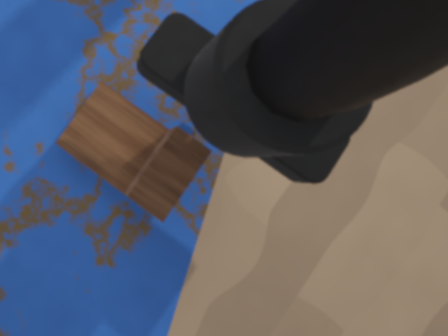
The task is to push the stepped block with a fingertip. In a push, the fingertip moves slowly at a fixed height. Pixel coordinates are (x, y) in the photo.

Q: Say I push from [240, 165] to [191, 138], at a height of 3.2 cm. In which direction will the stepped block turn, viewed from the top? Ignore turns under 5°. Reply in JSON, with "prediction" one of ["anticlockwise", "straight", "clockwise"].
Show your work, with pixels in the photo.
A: In the photo, it goes mostly left.
The center of mass is at [145, 159].
The push's line passes above the center of mass.
Pushing left, above the center of mass, turns it counterclockwise.
Answer: {"prediction": "anticlockwise"}
